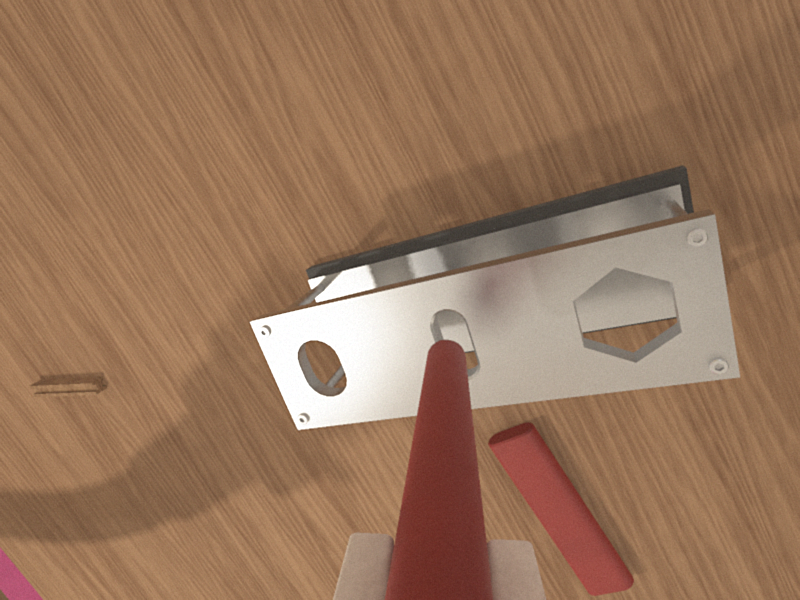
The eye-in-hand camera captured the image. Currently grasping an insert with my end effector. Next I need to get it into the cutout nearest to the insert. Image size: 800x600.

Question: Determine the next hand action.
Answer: Swing the insert's back end 6° to the left and 17° further from the camera, pivoting on its tip. Turn it 16° anticlockwise, as seen from its back end. Shift the insert 0.0022 m to the left and 0.0054 m further from the camera. Then push it straight in.
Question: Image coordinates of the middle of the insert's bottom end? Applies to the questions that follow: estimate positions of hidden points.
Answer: [446, 382]
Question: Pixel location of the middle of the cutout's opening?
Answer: [455, 345]
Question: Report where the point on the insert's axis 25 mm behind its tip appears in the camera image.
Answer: [445, 412]
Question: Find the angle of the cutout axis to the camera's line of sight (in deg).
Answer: 29
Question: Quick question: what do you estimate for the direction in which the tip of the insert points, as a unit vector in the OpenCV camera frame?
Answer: [0.10, -0.15, 0.98]
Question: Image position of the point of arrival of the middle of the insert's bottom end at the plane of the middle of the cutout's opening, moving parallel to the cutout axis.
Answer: [465, 336]
